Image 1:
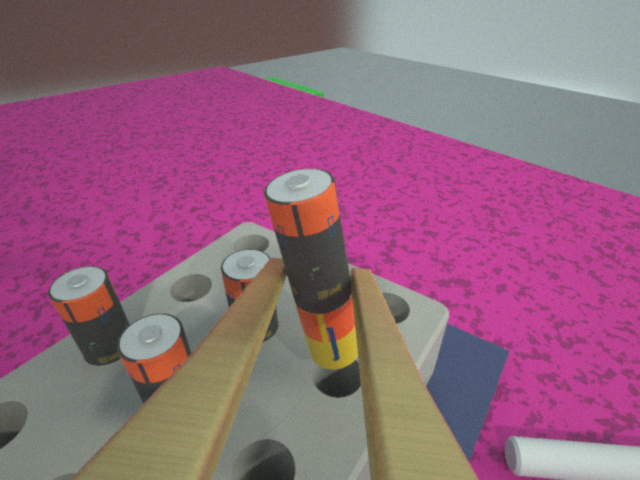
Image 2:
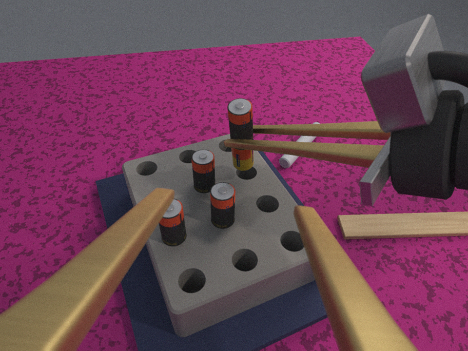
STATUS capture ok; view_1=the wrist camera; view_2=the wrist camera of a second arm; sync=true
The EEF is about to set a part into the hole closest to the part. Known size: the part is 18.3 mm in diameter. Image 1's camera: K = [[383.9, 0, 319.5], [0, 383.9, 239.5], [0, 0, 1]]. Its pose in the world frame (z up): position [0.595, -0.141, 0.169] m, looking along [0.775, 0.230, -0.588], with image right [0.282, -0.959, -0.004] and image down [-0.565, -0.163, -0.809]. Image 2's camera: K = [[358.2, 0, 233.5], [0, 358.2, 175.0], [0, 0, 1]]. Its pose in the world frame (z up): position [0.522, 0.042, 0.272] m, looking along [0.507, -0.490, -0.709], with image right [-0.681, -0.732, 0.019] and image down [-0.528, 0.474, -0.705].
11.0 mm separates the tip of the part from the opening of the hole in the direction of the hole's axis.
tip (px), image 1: (335, 347)
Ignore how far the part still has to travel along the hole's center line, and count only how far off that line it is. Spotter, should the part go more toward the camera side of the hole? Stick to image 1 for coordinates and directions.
Yes
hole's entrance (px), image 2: (246, 172)
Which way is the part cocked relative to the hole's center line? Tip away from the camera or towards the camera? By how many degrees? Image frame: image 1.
away, 1 degree
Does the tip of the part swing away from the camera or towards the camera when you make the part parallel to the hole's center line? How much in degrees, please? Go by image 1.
towards, 1 degree
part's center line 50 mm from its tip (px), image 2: (240, 121)
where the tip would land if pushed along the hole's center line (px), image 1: (334, 366)
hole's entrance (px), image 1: (337, 374)
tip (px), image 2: (243, 162)
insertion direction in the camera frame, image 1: [0.00, 0.81, 0.59]
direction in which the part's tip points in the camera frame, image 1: [0.16, 0.80, 0.58]
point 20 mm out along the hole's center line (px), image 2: (247, 155)
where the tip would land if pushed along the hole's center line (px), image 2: (242, 171)
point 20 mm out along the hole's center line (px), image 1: (338, 337)
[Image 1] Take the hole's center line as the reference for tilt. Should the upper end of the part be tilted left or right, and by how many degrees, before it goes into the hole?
Right, 9 degrees
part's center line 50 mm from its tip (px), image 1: (309, 232)
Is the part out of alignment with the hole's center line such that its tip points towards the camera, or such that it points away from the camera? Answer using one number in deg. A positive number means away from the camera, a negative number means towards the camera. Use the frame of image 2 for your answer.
8
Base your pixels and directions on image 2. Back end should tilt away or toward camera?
away
